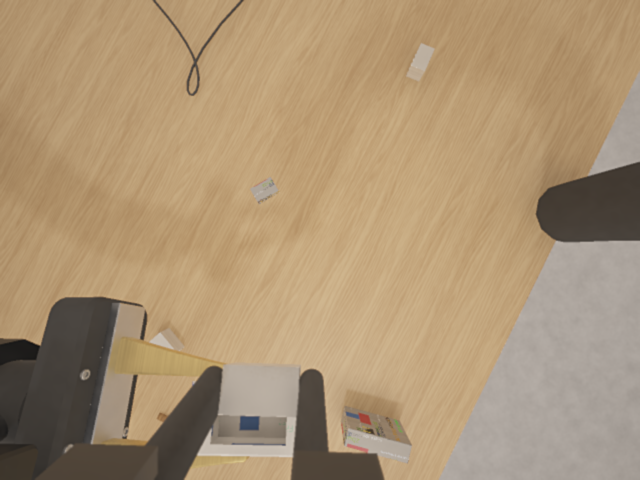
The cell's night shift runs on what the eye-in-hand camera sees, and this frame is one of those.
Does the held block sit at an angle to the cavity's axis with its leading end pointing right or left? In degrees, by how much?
0°

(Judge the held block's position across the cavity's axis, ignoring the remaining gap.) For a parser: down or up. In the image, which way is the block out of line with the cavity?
up

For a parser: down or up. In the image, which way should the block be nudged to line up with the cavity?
down

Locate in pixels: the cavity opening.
x=249, y=418

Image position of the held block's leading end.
x=267, y=384

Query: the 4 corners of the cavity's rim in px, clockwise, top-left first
x=215, y=392, x=287, y=393, x=285, y=445, x=210, y=444

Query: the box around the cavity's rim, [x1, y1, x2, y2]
[210, 392, 287, 445]

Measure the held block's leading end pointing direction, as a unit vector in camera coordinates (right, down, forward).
[0.00, 0.32, 0.95]

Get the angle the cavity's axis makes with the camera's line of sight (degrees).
14

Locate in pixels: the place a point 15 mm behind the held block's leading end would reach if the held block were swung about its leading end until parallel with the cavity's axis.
x=262, y=387

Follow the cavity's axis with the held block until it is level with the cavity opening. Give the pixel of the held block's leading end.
x=267, y=384
